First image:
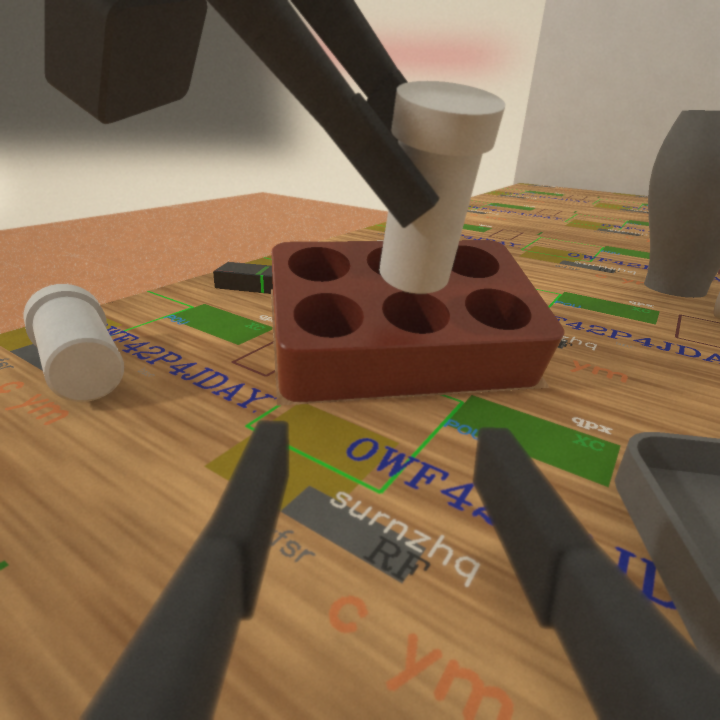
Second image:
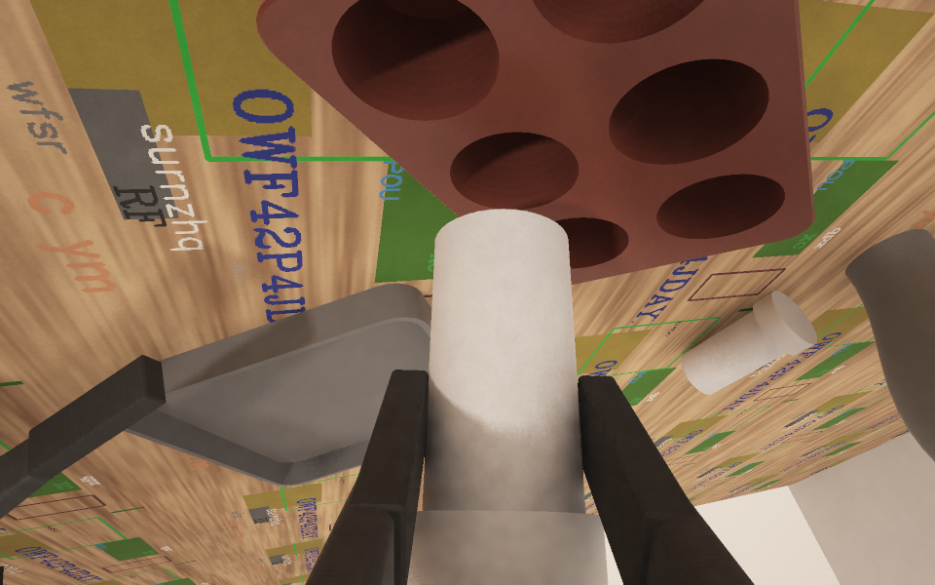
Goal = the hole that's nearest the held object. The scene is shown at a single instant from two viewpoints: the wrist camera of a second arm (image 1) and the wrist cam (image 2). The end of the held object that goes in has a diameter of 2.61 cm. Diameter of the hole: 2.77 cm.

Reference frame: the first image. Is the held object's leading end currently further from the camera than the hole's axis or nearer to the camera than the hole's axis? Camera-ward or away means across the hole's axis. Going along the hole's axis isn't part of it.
Nearer
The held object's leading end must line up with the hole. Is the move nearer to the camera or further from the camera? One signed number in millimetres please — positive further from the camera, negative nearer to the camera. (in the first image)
+2.3
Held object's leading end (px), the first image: (413, 274)
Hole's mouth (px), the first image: (416, 311)
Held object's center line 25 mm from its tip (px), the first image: (426, 213)
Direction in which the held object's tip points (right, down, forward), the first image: [-0.09, 0.72, 0.69]
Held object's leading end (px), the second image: (501, 240)
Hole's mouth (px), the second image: (513, 175)
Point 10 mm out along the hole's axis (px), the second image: (514, 214)
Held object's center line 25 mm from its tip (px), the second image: (502, 363)
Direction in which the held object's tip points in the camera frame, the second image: [0.02, -0.91, 0.41]
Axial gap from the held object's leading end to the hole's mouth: 18.2 mm
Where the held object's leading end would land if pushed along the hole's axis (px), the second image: (501, 165)
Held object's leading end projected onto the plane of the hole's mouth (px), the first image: (406, 312)
